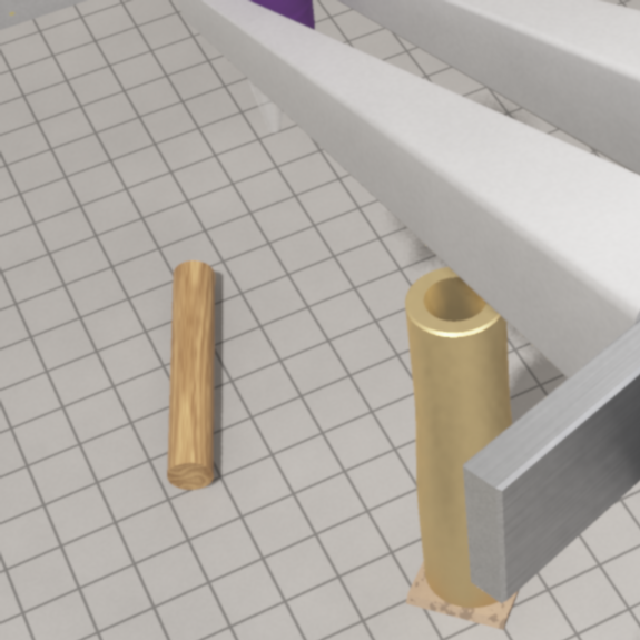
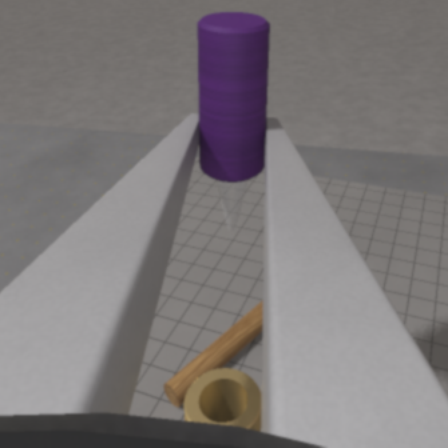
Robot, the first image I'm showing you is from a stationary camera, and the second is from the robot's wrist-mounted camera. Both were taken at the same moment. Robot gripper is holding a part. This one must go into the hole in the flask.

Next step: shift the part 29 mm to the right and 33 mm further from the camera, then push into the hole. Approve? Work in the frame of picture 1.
No. That move goes the wrong way. Shift the part 29 mm to the right and 33 mm nearer to the camera. Then guide it straight in.
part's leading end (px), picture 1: (274, 129)
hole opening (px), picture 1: (455, 299)
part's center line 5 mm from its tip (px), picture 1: (271, 107)
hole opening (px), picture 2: (223, 399)
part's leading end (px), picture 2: (231, 228)
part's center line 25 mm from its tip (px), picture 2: (232, 155)
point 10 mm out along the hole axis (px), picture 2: (223, 367)
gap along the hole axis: 17 mm
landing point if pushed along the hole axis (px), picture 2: (231, 273)
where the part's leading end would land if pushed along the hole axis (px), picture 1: (286, 199)
